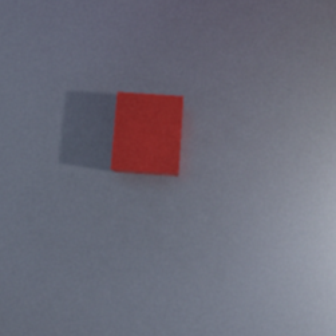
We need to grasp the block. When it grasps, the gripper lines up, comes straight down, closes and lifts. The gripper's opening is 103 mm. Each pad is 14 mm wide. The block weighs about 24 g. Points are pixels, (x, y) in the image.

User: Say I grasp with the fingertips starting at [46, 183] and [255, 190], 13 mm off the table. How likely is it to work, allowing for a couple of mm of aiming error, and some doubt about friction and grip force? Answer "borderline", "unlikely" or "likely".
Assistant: borderline
